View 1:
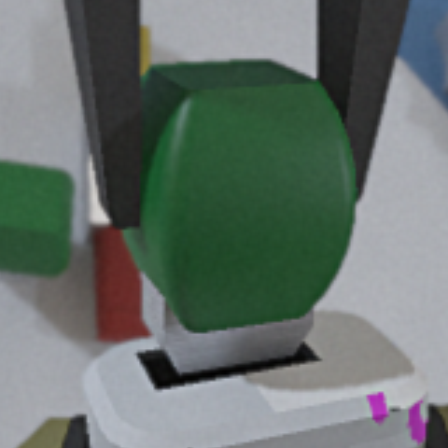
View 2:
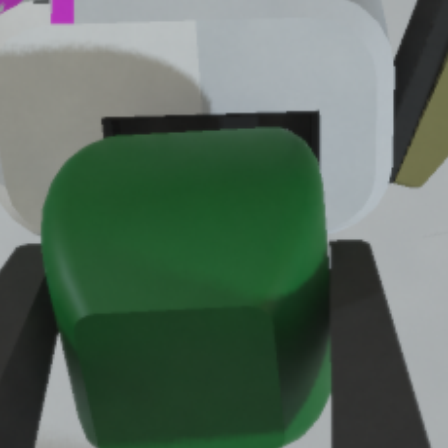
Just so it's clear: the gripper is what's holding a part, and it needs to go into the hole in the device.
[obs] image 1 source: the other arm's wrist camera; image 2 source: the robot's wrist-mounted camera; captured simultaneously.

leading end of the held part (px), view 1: [227, 352]
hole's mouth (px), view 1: [227, 356]
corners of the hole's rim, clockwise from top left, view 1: [142, 354], [286, 329], [313, 358], [160, 386]
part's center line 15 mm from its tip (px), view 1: [229, 216]
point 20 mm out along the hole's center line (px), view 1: [220, 172]
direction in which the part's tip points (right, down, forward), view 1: [-0.02, 0.88, 0.48]
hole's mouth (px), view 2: [214, 161]
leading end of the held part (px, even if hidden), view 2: [212, 164]
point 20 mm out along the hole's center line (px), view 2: [208, 303]
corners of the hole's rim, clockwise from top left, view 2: [110, 124], [311, 118], [313, 197], [119, 203]
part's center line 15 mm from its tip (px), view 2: [199, 266]
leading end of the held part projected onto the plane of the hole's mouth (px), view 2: [213, 161]
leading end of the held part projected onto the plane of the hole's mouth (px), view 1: [227, 356]

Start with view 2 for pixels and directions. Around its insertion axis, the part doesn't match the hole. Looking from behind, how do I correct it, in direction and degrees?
Clockwise by 3°

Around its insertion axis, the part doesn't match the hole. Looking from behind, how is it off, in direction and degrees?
Counter-clockwise by 3°

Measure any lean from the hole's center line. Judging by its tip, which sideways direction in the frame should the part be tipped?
Left

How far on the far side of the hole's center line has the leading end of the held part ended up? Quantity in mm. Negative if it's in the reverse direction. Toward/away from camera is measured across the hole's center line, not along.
0

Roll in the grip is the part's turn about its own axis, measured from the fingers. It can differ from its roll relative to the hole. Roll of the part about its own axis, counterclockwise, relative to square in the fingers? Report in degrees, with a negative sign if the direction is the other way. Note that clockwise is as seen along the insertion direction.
3

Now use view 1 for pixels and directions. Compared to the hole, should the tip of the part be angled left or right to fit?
Right.

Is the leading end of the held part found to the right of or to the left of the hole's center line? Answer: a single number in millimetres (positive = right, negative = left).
0
